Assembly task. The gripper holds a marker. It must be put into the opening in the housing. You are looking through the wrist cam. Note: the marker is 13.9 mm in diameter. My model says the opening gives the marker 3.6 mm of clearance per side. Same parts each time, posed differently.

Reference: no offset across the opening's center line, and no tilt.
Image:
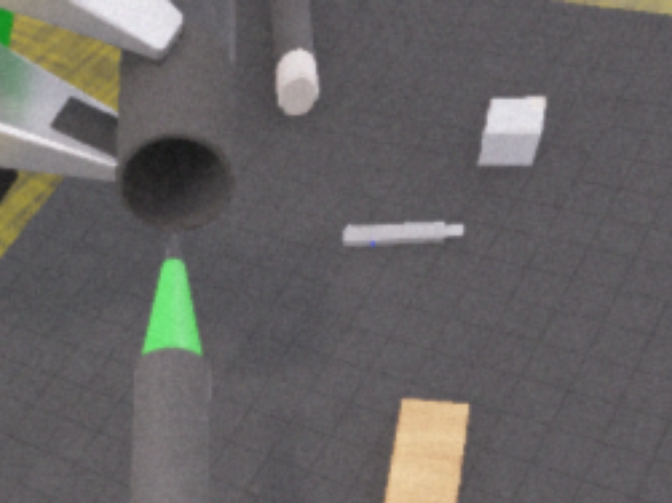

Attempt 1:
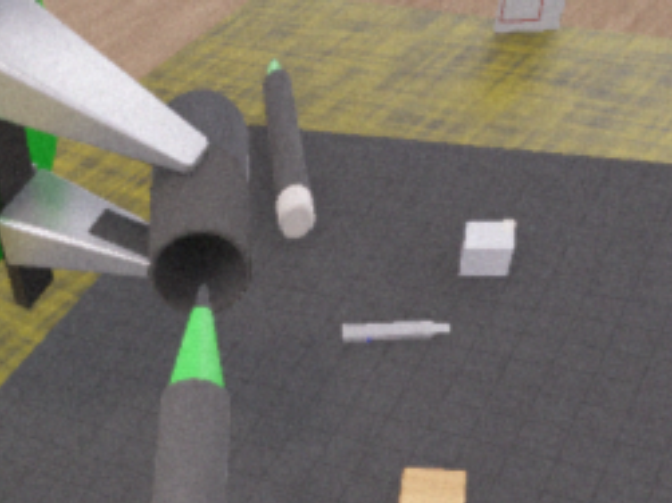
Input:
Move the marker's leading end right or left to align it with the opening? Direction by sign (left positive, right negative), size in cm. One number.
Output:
0.08
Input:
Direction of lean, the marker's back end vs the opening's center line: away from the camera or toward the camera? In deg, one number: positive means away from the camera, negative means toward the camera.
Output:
1

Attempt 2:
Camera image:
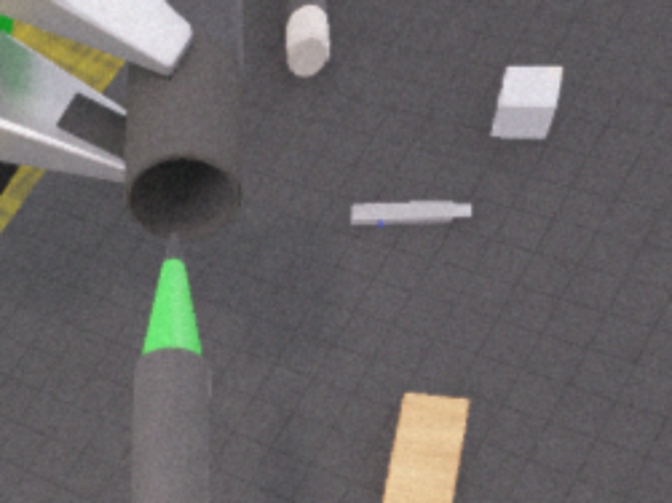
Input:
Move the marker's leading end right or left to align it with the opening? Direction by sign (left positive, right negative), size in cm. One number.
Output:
-0.16
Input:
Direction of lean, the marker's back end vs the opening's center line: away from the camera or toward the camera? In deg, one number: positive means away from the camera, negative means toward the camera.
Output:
-5
